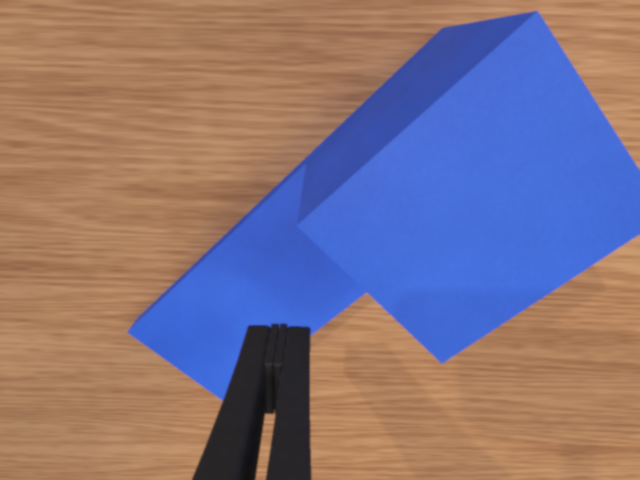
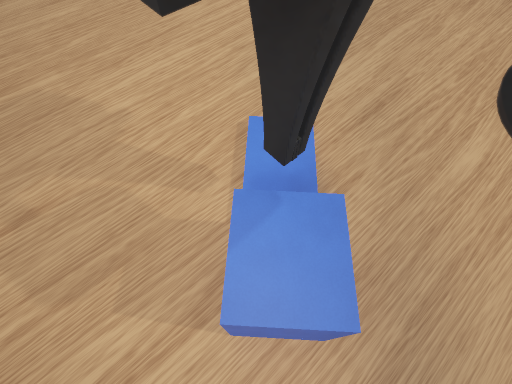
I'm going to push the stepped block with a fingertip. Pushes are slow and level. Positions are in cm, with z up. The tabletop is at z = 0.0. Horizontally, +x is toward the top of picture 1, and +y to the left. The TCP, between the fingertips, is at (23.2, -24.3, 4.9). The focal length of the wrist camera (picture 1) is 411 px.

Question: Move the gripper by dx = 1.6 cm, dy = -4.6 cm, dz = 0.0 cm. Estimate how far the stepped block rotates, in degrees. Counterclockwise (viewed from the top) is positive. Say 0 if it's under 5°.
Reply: 15

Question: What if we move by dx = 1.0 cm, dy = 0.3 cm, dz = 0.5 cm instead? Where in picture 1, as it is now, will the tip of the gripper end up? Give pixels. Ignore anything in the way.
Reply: (266, 329)

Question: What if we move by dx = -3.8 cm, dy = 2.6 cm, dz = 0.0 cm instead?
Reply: (205, 437)

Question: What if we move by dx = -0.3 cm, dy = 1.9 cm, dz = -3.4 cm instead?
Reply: (238, 291)

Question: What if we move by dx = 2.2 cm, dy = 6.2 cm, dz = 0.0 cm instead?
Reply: (42, 280)

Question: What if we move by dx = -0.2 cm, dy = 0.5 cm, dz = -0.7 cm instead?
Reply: (266, 338)

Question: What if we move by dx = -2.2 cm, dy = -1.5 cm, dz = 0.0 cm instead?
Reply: (331, 404)
